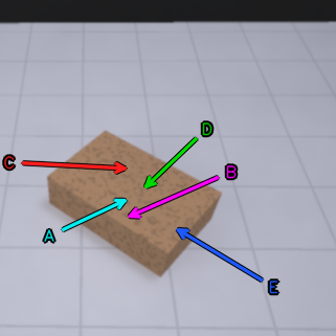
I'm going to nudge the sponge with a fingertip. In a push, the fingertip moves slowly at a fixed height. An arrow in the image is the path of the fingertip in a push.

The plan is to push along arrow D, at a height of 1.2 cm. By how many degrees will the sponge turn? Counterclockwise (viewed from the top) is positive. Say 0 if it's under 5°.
0
